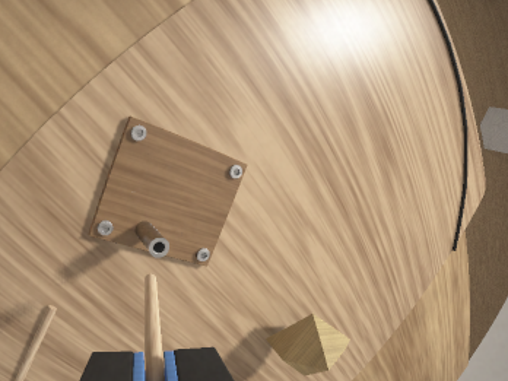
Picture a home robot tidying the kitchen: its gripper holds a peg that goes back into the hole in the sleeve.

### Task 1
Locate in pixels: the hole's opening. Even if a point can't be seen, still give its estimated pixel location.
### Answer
x=159, y=247
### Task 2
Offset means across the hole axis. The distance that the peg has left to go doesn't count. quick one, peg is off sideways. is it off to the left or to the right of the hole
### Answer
to the left
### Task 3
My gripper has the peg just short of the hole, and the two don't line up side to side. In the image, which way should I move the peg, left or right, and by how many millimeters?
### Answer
Right, 7 mm
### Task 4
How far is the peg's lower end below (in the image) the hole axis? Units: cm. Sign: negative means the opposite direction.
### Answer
0.8
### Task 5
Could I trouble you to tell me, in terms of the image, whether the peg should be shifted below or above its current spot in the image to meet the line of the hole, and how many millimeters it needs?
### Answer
Above, 8 mm
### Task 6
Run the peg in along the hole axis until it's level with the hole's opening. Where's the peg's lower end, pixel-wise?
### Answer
x=143, y=268
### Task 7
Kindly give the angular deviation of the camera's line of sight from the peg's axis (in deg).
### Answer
23°
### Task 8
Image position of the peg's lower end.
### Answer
x=150, y=279
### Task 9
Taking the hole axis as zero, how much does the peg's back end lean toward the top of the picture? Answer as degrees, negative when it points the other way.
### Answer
3
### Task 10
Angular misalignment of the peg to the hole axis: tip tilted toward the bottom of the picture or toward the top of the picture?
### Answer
Down
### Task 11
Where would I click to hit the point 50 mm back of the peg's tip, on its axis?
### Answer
x=154, y=364
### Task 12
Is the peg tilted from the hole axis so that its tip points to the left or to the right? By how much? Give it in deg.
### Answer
Right, 14°
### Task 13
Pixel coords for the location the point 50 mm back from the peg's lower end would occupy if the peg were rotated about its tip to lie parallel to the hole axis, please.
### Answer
x=206, y=365
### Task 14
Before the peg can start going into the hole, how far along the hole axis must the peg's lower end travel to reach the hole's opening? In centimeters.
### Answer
1.0 cm
